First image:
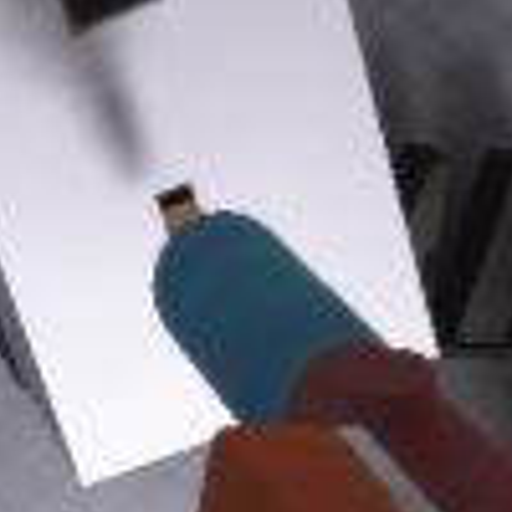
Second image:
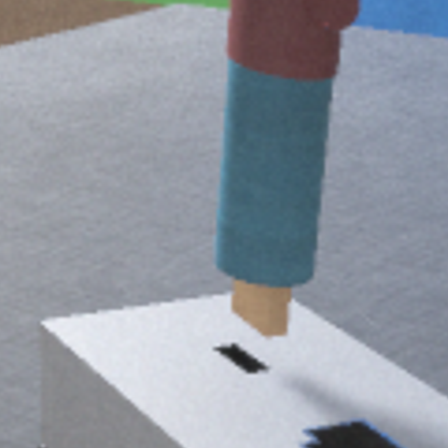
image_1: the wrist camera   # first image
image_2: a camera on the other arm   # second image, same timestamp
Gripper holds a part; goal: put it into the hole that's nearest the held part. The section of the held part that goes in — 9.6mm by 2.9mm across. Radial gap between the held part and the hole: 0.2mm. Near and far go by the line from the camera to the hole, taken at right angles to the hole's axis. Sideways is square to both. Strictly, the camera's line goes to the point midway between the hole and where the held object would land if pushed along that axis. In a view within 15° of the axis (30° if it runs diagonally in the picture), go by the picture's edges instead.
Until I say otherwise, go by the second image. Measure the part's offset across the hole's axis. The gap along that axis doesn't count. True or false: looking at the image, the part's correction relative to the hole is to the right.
False
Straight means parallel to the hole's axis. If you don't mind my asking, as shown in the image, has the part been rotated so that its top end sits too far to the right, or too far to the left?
Its top end sits 3° too far to the right.
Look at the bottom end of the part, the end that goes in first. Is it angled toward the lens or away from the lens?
away
